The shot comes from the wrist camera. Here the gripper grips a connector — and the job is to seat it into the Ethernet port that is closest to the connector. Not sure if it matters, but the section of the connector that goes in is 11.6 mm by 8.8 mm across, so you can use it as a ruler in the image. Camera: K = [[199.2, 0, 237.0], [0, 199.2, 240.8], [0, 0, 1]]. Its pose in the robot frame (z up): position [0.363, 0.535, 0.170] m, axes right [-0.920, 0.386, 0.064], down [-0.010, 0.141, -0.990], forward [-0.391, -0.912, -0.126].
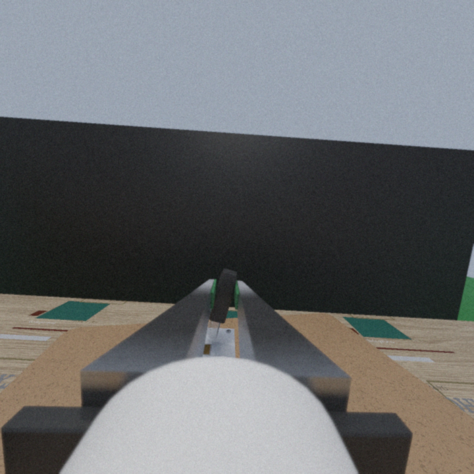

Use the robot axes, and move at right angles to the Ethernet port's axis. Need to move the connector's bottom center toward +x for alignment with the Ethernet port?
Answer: Yes

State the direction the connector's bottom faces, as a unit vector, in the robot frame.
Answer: [0.19, -0.08, -0.98]

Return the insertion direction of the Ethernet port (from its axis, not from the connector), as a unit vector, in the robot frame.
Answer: [0.00, 0.00, -1.00]

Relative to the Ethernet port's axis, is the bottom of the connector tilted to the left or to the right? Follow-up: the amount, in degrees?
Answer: Left, 12 degrees

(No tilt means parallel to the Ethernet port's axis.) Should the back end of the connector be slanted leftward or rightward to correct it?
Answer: It should be slanted leftward.

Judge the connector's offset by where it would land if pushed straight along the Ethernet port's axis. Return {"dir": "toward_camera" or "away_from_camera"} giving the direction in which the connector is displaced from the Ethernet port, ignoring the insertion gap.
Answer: {"dir": "away_from_camera"}

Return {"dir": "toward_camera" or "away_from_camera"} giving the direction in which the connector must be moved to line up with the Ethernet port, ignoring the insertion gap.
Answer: {"dir": "toward_camera"}
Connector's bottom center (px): x=212, y=334
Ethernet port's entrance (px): x=205, y=349
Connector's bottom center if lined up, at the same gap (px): x=205, y=339
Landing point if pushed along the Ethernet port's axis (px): x=212, y=343
